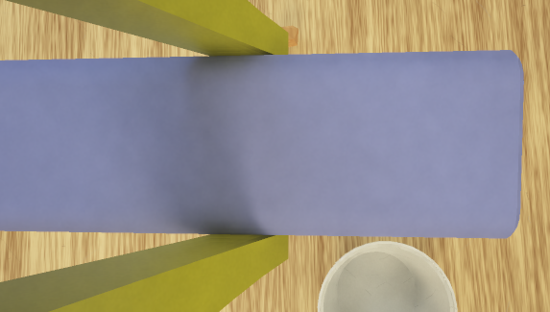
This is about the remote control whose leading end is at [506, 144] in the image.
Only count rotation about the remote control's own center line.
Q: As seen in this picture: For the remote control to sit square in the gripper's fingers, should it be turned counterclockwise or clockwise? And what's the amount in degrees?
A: 4 deg counterclockwise
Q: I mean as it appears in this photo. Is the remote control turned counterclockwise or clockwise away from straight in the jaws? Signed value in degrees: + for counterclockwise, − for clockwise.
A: -4
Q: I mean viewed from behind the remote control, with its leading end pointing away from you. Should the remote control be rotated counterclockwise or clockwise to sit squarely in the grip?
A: Counterclockwise
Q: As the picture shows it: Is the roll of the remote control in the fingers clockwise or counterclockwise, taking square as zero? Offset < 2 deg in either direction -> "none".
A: Clockwise
